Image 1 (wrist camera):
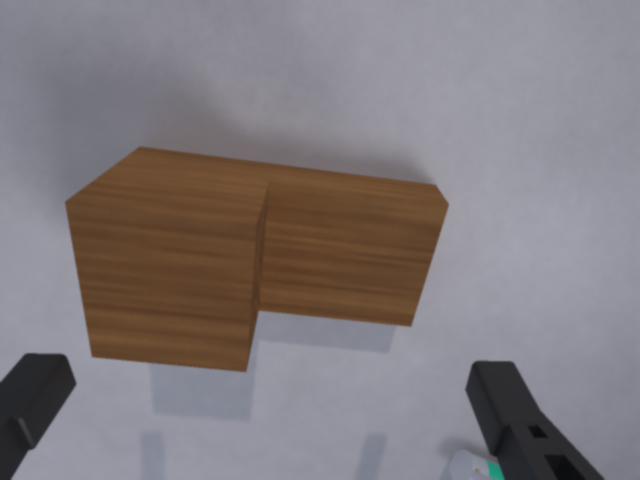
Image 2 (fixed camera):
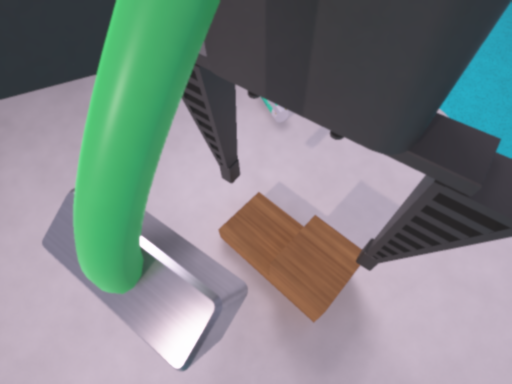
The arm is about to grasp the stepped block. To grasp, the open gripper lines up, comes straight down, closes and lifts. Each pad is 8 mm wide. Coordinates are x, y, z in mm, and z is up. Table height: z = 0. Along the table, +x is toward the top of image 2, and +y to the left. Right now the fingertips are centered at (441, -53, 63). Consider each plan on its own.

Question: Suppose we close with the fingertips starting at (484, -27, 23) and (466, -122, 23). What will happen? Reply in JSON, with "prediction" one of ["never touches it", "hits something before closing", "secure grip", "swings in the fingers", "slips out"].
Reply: {"prediction": "never touches it"}

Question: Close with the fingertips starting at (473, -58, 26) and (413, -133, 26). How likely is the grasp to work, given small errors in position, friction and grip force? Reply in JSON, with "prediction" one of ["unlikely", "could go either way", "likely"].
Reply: {"prediction": "unlikely"}

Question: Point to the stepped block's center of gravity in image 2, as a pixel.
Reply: (296, 257)

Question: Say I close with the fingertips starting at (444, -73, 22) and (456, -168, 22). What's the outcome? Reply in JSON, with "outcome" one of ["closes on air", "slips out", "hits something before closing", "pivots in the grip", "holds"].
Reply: {"outcome": "hits something before closing"}

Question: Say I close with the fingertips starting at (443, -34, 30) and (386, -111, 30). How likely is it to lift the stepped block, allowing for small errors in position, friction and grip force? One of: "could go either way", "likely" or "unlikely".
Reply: likely

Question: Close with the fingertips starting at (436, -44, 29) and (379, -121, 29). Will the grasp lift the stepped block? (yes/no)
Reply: yes

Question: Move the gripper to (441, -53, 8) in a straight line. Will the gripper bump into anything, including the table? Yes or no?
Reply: Yes

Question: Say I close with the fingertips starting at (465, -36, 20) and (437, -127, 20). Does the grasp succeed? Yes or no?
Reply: No

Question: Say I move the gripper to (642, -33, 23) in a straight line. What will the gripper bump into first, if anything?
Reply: Nothing

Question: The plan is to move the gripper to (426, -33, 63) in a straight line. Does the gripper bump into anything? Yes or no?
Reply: No

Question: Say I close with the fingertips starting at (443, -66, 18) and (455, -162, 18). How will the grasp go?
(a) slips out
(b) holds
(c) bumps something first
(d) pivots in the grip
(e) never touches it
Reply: c

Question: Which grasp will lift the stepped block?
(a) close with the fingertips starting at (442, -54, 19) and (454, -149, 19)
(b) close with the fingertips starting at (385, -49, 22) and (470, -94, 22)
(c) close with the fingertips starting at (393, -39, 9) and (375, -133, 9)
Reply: (b)
